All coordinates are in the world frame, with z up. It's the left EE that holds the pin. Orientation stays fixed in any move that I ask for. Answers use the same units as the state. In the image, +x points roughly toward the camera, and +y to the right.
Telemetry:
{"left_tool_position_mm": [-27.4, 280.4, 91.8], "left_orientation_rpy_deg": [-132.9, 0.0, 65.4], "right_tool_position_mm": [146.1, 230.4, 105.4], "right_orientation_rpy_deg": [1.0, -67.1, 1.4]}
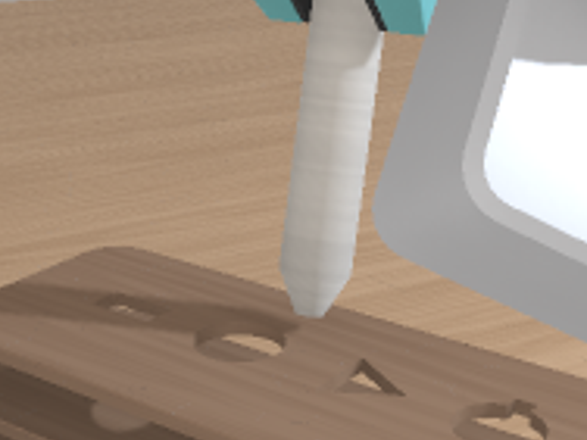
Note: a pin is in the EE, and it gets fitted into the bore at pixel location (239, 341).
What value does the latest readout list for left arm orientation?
[-132.9, 0.0, 65.4]

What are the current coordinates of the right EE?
[146.1, 230.4, 105.4]
